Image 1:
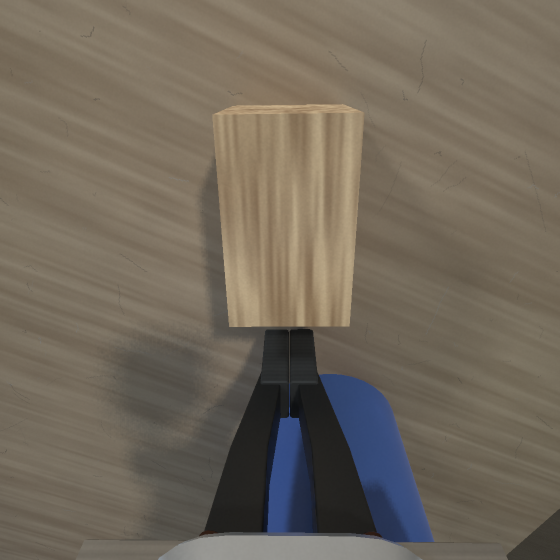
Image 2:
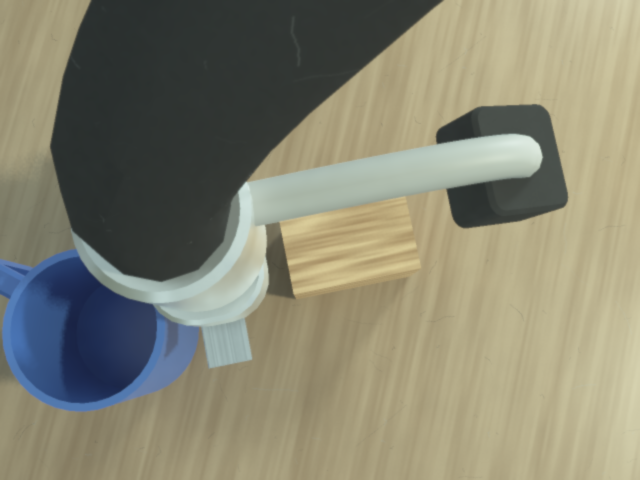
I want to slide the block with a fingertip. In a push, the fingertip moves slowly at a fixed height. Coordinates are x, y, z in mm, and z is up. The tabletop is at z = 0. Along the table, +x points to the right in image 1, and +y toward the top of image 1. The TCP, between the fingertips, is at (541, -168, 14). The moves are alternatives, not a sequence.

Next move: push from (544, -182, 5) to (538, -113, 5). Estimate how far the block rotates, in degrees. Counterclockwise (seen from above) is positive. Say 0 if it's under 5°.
0

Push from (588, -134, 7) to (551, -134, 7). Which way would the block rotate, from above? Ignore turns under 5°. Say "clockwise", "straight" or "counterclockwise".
clockwise

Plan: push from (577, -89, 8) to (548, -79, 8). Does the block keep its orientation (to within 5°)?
No

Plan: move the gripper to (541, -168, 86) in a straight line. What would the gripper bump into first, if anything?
Nothing

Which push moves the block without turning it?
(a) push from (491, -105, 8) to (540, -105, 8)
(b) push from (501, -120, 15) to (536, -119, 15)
(a)

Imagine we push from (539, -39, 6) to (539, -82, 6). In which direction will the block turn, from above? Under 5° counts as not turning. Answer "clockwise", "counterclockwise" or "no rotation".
no rotation
